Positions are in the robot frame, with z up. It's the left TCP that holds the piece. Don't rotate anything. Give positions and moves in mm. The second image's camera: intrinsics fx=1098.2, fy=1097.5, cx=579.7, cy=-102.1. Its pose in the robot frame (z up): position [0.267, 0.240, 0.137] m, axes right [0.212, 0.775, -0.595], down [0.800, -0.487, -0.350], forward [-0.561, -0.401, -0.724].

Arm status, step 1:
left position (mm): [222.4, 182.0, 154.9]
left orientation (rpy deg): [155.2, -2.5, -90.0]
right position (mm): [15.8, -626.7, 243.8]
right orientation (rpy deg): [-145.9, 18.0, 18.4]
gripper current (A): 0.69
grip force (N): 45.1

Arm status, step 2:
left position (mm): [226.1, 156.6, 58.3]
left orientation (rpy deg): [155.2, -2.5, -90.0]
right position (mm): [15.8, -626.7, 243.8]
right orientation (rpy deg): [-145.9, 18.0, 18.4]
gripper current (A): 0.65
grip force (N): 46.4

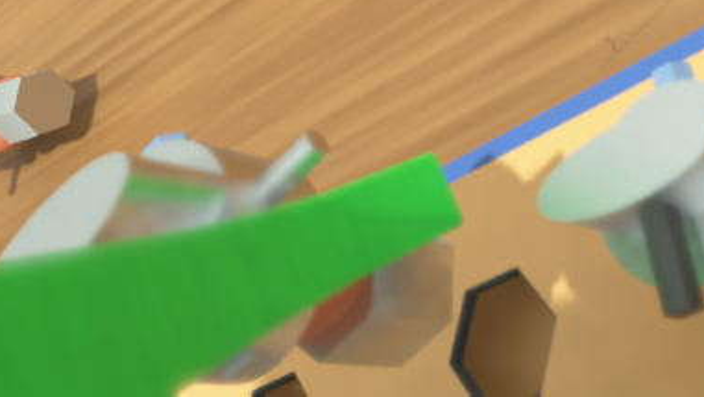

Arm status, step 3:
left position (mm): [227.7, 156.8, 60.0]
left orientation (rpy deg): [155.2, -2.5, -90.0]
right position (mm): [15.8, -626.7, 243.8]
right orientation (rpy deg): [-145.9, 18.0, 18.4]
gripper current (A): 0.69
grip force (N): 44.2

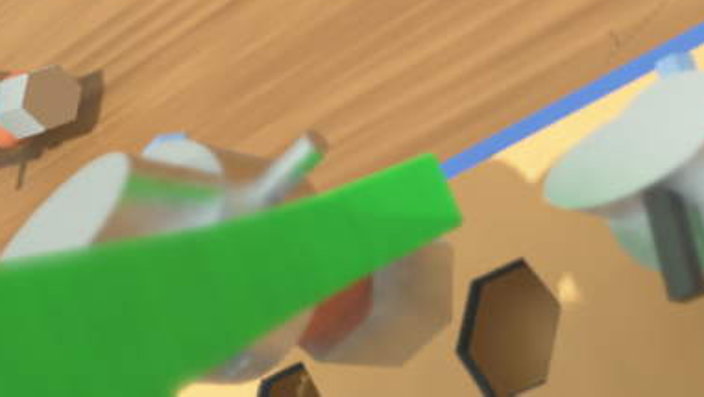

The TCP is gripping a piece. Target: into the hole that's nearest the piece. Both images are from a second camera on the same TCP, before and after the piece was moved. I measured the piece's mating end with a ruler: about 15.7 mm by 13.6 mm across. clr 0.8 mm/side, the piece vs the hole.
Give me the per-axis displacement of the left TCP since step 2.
[1.6, 0.2, 1.7]
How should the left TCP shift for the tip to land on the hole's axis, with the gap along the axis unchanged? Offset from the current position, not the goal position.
[-0.4, -8.8, 0.0]
